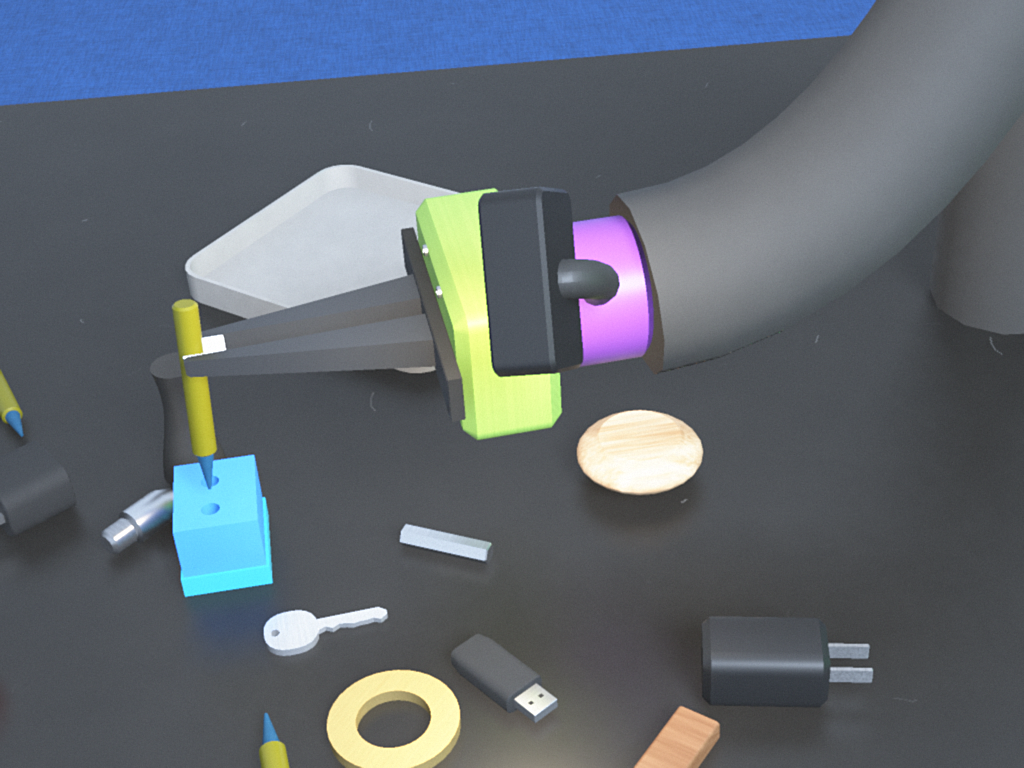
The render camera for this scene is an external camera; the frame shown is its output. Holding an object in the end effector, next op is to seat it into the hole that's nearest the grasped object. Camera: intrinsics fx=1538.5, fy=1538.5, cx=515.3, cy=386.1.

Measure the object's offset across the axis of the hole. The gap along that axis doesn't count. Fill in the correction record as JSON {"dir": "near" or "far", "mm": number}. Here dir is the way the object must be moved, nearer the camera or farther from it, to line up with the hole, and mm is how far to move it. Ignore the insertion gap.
{"dir": "near", "mm": 3}
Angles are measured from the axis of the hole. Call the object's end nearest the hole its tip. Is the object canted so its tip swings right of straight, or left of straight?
Left
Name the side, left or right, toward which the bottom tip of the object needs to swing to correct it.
right
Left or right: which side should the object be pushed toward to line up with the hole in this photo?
left
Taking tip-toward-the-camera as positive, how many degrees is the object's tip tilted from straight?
6 degrees
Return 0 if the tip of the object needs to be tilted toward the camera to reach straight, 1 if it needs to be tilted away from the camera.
1
